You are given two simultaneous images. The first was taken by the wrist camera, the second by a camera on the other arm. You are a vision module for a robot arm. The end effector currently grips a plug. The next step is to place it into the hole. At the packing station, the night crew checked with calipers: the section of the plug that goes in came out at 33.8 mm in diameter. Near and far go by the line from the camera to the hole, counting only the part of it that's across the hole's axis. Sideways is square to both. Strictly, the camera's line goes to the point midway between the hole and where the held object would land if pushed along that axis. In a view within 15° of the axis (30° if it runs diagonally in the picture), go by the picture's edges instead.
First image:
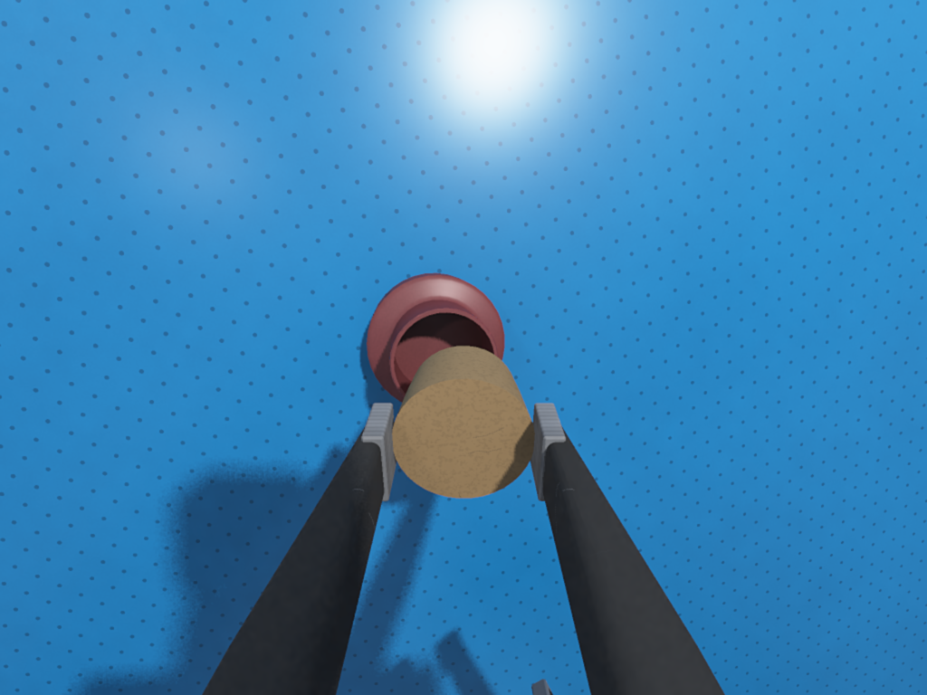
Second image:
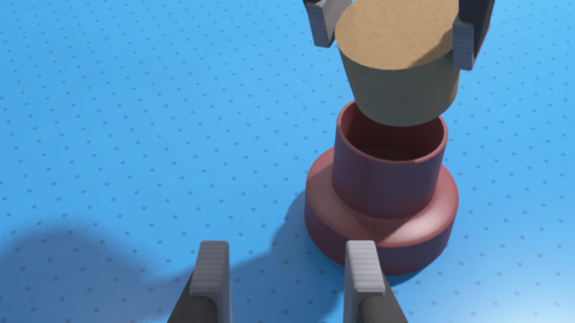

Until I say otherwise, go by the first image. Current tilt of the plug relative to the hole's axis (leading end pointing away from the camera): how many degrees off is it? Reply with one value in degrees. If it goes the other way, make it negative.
-8
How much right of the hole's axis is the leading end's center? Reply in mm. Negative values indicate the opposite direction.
1.2
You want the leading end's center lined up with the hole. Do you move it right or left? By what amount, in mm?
Left, 1.2 mm
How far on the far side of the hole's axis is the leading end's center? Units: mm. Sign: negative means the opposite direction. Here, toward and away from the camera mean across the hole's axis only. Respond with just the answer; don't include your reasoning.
5.6
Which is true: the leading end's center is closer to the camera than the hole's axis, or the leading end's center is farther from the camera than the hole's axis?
Farther
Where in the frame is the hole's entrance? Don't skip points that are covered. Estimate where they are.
[445, 362]
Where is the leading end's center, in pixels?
[463, 393]
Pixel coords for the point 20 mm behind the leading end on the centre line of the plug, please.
[463, 431]
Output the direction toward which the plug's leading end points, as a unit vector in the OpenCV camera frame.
[0.00, -0.40, 0.92]
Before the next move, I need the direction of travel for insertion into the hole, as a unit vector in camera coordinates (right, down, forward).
[-0.14, -0.21, 0.97]
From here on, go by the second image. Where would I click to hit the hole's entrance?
[392, 125]
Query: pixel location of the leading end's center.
[405, 88]
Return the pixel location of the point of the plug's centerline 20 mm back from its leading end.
[400, 37]
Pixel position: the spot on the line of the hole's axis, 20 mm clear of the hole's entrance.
[400, 76]
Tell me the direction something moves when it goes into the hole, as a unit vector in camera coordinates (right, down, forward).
[-0.02, 0.73, 0.69]
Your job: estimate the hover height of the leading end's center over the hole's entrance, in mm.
19.7 mm
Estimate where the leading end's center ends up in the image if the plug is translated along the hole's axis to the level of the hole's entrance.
[396, 137]
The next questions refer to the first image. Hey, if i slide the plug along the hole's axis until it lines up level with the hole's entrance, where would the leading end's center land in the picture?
[455, 375]
